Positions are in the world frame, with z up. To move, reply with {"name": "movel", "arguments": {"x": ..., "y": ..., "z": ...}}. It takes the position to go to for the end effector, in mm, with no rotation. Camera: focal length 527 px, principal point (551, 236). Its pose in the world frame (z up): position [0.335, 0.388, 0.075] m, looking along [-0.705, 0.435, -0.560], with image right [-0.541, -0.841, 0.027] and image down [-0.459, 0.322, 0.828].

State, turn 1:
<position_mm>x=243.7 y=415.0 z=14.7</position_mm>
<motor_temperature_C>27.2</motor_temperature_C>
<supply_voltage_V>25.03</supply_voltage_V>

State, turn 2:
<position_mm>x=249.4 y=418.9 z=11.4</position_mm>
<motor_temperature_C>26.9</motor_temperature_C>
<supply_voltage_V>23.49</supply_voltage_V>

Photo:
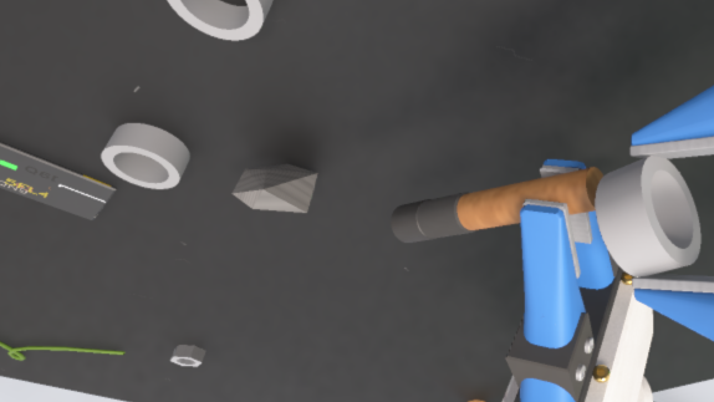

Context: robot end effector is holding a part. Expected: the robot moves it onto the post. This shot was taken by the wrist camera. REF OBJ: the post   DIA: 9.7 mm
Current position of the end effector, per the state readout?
x=249.4 y=418.9 z=11.4
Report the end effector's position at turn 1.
x=243.7 y=415.0 z=14.7
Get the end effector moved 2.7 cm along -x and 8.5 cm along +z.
{"name": "movel", "arguments": {"x": 222.4, "y": 418.9, "z": 96.4}}
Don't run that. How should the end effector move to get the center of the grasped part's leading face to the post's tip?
{"name": "movel", "arguments": {"x": 252.5, "y": 423.6, "z": 1.5}}
